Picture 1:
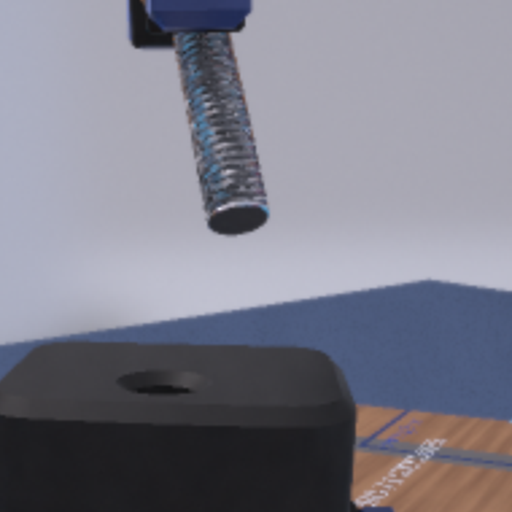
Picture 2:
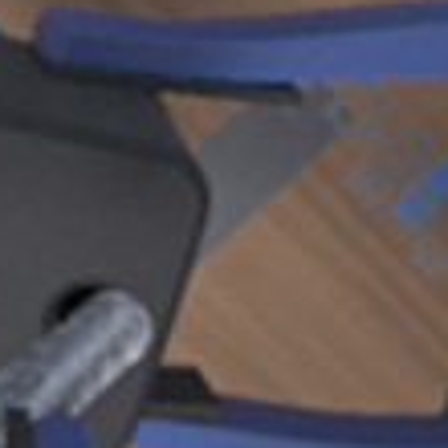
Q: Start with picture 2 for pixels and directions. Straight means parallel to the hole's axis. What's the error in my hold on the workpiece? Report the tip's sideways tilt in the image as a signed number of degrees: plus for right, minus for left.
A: 34°
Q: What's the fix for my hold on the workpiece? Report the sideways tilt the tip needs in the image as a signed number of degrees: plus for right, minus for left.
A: -34°
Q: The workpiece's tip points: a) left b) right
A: b
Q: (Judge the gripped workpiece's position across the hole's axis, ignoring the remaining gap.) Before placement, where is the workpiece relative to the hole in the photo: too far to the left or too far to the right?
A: It's too far to the right.
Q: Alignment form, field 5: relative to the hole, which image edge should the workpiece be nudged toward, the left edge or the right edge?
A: Left edge
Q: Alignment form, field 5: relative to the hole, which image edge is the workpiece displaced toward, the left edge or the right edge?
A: Right edge
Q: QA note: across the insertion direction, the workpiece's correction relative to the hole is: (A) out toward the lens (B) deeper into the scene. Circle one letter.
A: B
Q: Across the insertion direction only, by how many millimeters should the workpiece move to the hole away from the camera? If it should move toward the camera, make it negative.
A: +8.4 mm
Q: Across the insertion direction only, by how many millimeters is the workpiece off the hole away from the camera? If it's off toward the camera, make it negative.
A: -8.4 mm
